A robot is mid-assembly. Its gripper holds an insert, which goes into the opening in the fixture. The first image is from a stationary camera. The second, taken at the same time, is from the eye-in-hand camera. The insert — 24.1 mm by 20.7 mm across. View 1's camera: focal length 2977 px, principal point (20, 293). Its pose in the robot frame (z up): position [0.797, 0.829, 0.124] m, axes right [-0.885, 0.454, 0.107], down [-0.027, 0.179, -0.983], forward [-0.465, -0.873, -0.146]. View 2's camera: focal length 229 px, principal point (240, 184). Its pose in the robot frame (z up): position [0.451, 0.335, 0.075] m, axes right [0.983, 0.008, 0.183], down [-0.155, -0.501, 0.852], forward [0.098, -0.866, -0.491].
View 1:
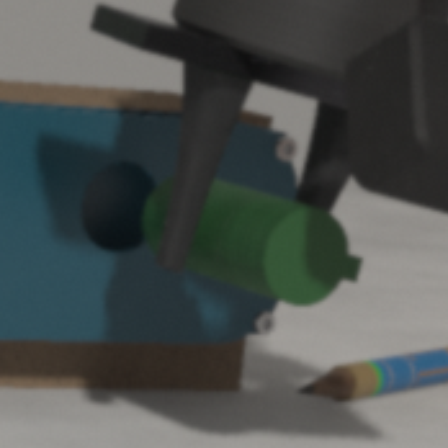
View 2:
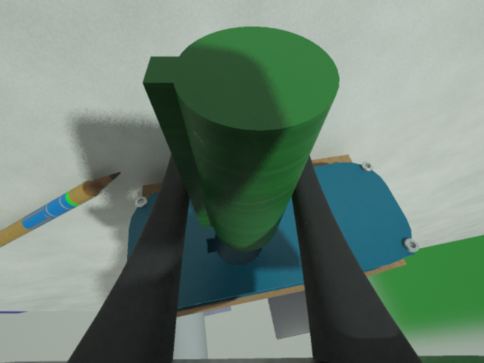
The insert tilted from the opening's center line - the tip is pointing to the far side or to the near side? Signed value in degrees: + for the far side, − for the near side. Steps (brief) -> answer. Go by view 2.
If it were straight, the insert would be seen about 22° from end-on
It's seen about 22° from end-on
Its rear end leans 22 - 22 = 0°
Answer: 0

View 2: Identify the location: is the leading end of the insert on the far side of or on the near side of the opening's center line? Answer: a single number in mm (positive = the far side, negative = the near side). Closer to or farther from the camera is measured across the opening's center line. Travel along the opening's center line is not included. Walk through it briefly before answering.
View 2: tip at (245, 218), opening at (238, 240)
View 1: tip at (183, 218), opening at (122, 207)
Let g be the gap along the axis, d the offset away from view 2's camera, and s the offset to the right in view 2
s ≈ 2.1 mm
In view 2 it looks 6.7 mm out along the axis: 0.28 g + 0.96 d - 0.04 s = 6.7
In view 1 it looks 13.7 mm out along the axis: 0.51 g - 0.86 s = 13.7
Solving: g = 30.4 mm, d = -1.8 mm
Answer: -1.8

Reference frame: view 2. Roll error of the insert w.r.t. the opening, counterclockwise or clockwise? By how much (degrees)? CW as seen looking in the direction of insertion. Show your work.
Across its tip, its midline runs from (207, 218) to (282, 218)
Matched to the opening, that would run from (207, 225) to (281, 212)
So it's rolled about 10° clockwise
Answer: 10° clockwise
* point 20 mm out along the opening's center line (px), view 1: (165, 221)
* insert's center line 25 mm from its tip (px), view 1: (242, 237)
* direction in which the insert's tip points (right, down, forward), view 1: [-0.45, -0.18, 0.87]
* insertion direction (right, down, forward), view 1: [-0.45, -0.18, 0.87]
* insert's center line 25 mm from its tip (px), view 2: (248, 177)
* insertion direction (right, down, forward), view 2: [-0.01, 0.50, 0.87]
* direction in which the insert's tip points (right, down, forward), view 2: [-0.01, 0.50, 0.87]
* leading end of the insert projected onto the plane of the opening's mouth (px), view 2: (243, 244)
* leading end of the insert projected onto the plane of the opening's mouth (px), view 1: (116, 197)

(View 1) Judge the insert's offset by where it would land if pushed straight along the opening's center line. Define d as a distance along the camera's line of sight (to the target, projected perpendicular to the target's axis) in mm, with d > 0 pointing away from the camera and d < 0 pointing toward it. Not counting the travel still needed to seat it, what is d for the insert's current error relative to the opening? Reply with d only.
-2.1

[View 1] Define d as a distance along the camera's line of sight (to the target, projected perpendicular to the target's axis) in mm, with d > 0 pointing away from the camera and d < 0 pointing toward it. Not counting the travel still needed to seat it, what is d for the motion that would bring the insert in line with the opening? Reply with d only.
2.1

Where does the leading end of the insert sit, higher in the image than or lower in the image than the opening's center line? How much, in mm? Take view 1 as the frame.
1.8 mm higher
